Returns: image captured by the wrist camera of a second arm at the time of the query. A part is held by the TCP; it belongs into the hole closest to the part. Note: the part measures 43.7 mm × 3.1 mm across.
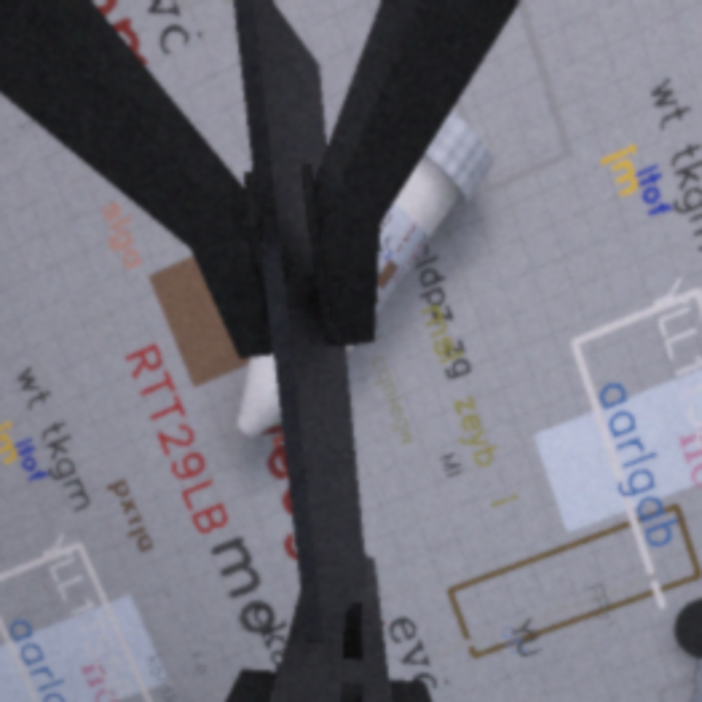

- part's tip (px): (340, 610)
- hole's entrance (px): (352, 626)
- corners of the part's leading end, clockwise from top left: (354, 585), (368, 584), (323, 641), (306, 642)
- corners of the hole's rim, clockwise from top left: (344, 600), (361, 601), (362, 659), (342, 658)
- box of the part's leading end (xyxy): [306, 584, 368, 642]
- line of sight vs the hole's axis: 75.3 degrees
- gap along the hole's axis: 3.6 mm
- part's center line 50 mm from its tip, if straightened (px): (360, 339)
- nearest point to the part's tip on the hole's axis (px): (354, 609)
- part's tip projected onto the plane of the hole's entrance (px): (339, 627)
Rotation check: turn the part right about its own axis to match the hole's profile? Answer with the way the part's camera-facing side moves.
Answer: yes
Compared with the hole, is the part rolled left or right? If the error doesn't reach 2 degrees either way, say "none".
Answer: left
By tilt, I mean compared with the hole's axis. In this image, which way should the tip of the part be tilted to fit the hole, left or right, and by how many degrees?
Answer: Left, 9.7 degrees
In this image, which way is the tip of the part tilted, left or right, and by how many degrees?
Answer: Right, 9.7 degrees
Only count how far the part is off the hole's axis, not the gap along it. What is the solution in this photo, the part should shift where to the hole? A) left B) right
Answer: B
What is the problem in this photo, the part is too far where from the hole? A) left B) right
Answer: A
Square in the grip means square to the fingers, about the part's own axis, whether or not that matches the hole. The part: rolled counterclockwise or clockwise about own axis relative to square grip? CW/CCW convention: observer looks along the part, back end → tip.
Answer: clockwise
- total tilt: 9.7 degrees
